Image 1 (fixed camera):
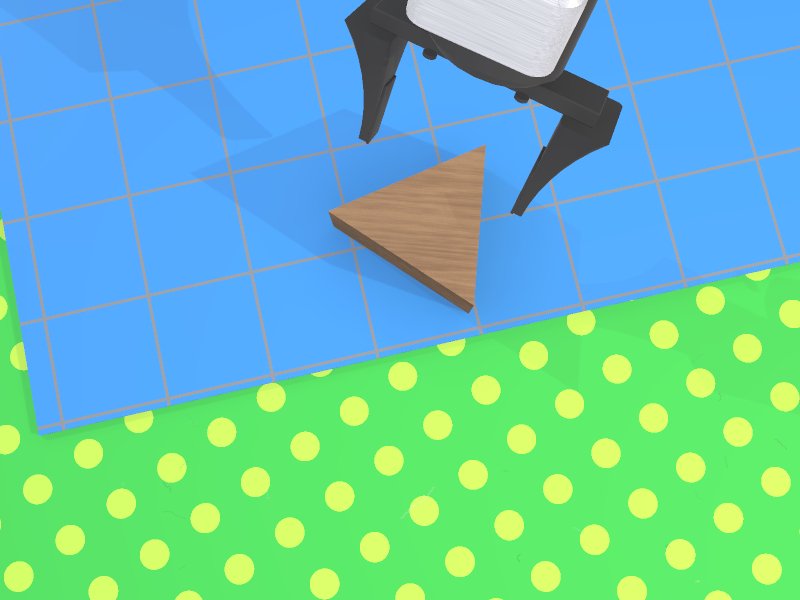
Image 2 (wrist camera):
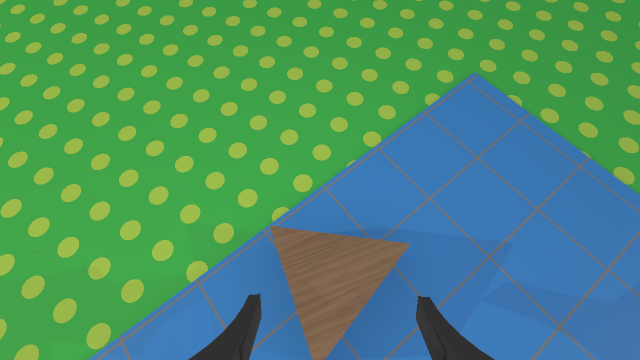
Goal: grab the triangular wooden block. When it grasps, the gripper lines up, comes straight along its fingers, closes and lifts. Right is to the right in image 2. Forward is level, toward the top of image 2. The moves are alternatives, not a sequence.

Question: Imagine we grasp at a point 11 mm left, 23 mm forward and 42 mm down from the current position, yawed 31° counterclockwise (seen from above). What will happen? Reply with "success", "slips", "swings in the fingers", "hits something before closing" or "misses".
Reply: hits something before closing

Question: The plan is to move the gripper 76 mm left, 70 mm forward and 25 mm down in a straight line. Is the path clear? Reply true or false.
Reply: true

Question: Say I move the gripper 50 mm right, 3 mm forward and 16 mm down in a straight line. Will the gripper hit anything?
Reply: No
